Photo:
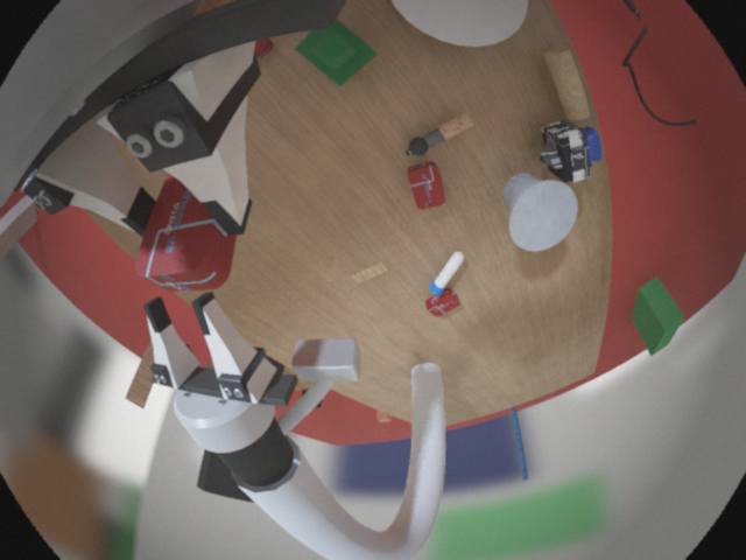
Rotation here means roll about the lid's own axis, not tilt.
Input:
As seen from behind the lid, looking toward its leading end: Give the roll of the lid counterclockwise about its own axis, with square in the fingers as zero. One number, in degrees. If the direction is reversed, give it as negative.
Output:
+3
